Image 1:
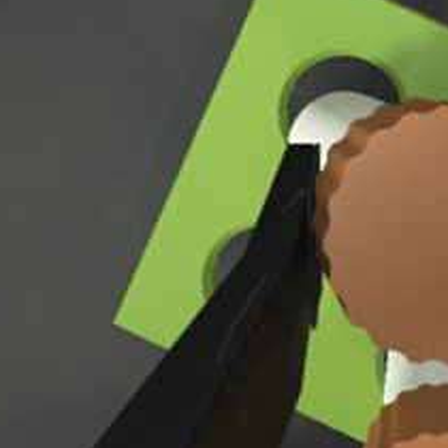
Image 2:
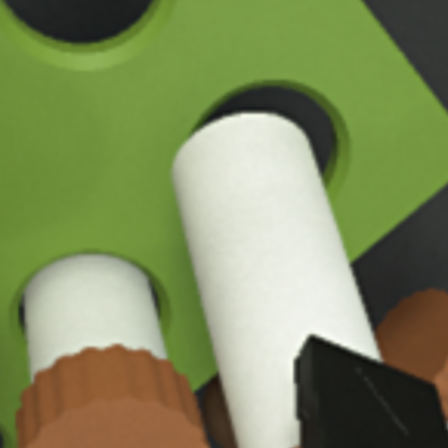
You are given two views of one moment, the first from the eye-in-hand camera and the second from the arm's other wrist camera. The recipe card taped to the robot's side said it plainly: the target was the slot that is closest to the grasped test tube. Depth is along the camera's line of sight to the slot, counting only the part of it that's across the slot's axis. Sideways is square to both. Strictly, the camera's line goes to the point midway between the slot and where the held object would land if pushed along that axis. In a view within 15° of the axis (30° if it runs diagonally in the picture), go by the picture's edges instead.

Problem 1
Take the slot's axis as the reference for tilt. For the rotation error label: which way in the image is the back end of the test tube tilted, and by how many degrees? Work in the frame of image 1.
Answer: Right, 11°
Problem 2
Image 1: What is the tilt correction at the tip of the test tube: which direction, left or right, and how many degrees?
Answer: Right, 11°
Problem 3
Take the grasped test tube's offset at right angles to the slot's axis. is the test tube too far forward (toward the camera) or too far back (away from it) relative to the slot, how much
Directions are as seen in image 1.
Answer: too far back, 6.1 mm
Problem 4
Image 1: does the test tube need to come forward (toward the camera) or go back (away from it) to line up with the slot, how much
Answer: forward, 6.1 mm
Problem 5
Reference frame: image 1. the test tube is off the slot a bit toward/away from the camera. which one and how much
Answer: away, 6.1 mm
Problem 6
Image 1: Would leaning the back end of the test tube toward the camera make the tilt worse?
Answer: Yes
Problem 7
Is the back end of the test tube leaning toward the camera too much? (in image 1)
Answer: Yes
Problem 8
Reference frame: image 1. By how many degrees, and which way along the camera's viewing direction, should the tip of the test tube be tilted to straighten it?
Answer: 15° toward the camera
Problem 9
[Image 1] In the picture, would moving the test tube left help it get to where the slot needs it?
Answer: Yes
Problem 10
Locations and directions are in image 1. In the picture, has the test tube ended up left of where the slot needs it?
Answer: No
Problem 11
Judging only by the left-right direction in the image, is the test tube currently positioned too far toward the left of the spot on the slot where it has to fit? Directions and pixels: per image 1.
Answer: No
